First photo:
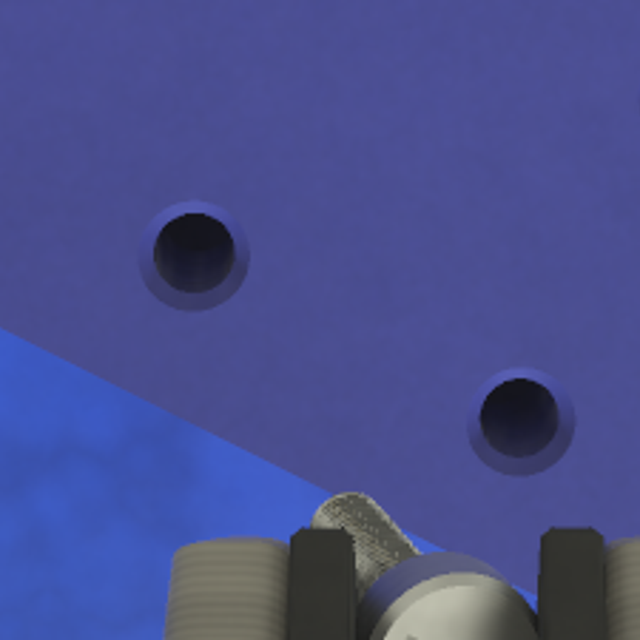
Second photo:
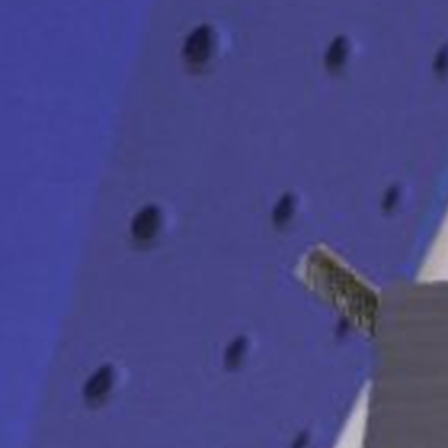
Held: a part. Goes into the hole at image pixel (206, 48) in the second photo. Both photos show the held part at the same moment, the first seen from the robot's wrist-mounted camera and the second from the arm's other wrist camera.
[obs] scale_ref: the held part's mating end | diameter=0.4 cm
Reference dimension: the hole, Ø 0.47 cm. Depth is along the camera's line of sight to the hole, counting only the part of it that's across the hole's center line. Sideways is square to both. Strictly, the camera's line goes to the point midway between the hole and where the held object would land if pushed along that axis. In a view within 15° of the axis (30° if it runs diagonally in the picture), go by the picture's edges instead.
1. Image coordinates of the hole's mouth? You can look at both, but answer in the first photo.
[194, 256]
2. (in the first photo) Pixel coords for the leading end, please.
[347, 532]
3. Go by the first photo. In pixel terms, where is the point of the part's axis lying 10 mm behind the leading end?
[393, 591]
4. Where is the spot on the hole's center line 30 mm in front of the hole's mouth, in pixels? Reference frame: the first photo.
[177, 398]
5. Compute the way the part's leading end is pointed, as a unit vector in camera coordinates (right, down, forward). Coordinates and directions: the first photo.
[-0.25, 0.03, 0.97]
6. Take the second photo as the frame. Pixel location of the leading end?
[310, 260]
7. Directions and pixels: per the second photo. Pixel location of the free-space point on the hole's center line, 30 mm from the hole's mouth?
[406, 182]
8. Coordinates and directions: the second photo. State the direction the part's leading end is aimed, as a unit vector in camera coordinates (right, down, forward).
[-0.75, -0.55, 0.35]
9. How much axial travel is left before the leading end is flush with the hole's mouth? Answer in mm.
25.1 mm
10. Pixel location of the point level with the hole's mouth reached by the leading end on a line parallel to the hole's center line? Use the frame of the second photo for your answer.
[154, 140]
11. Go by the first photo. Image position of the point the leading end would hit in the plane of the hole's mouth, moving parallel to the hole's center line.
[330, 390]
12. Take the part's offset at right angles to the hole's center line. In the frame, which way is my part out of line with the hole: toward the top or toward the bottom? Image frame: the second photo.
bottom
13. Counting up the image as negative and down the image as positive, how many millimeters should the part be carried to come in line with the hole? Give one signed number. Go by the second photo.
-11.0 mm
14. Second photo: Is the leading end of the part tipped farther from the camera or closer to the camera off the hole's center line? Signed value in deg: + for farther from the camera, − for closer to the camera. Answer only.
-10
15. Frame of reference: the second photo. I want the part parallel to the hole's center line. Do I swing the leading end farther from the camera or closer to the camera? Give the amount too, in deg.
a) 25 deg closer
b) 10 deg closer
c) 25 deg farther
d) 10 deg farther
d
